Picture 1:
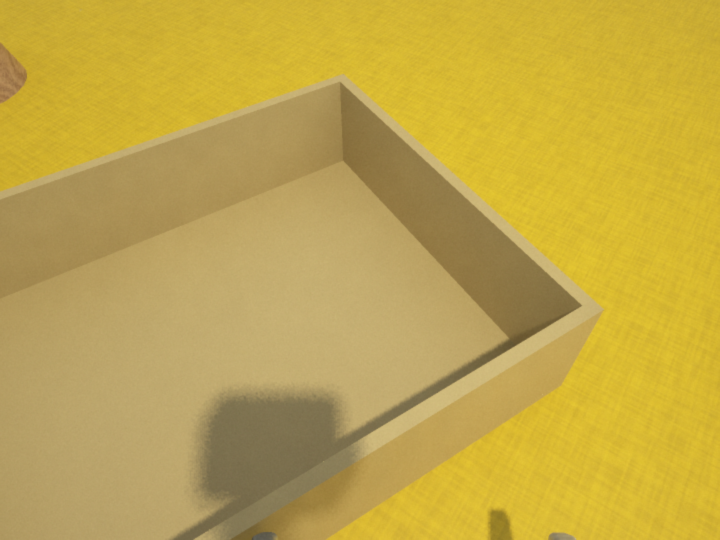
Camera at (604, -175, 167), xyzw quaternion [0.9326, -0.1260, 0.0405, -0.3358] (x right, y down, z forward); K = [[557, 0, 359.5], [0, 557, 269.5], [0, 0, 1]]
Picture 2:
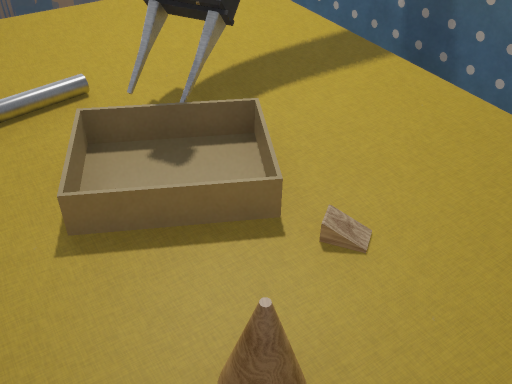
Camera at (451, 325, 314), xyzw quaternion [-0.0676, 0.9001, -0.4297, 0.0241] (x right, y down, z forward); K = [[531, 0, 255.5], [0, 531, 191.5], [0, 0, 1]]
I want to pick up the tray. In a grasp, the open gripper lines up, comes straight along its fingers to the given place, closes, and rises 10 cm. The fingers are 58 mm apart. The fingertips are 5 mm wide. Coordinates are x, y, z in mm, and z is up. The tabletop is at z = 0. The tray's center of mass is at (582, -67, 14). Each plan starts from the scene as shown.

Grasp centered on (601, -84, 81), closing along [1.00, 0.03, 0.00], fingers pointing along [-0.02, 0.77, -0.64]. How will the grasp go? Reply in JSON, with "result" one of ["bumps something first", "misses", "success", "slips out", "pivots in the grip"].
{"result": "misses"}

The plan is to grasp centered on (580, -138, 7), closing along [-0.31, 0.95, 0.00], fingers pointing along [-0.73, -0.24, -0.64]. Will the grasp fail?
No.
